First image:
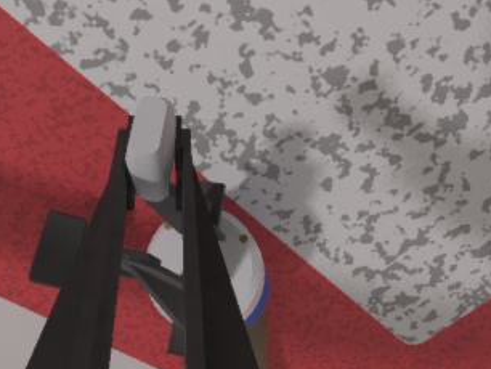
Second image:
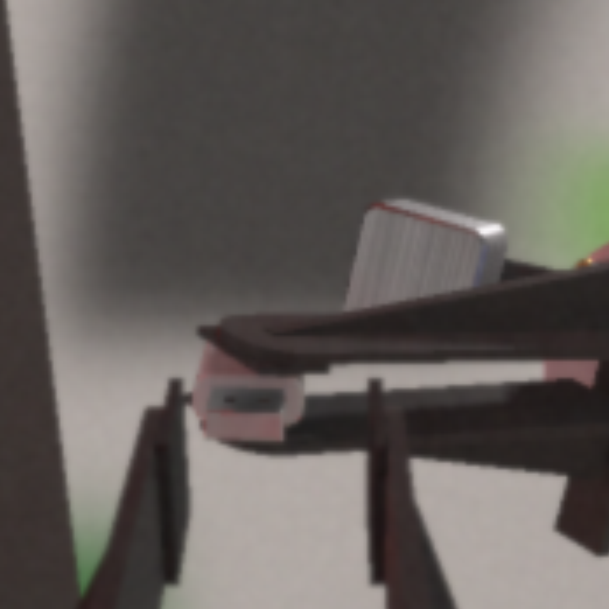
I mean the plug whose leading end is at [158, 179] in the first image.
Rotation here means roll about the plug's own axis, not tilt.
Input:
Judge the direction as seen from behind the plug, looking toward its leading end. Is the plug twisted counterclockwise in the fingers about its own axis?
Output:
No
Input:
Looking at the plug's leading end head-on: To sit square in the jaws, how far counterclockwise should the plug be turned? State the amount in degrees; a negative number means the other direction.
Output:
-10.1
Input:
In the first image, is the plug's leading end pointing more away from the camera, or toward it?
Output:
Away
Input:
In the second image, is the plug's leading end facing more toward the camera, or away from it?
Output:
Toward
